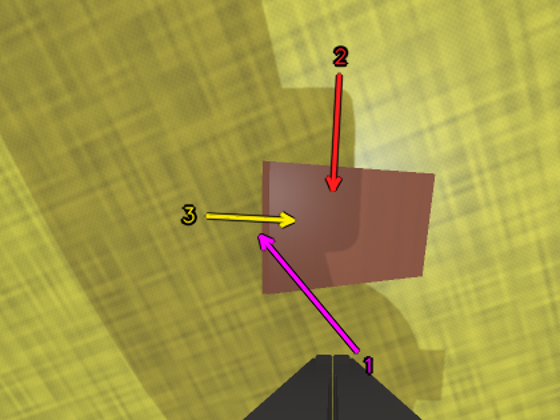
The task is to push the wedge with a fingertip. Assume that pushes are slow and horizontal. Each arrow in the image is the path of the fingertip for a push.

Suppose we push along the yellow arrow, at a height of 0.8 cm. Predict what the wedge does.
It slides along with almost no turn.
